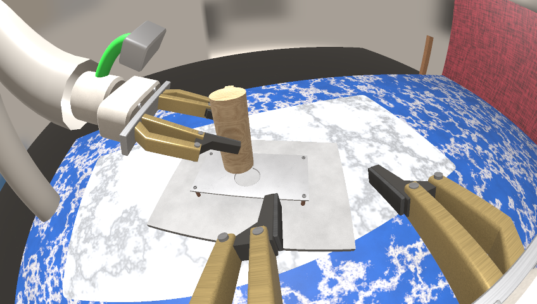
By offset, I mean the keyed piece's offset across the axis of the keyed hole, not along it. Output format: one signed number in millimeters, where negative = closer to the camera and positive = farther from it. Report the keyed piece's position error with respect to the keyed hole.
-17.5
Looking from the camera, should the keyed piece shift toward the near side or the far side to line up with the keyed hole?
Far side
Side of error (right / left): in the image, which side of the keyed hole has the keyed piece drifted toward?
Left
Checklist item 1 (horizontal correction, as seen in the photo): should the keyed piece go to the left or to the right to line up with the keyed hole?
Right
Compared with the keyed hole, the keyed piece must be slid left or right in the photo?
Right
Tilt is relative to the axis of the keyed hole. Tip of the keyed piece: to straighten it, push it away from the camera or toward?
Away
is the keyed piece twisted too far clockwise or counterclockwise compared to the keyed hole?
counterclockwise
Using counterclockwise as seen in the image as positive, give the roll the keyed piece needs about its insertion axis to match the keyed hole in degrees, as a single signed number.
-12.2
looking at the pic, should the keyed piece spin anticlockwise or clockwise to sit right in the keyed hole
clockwise
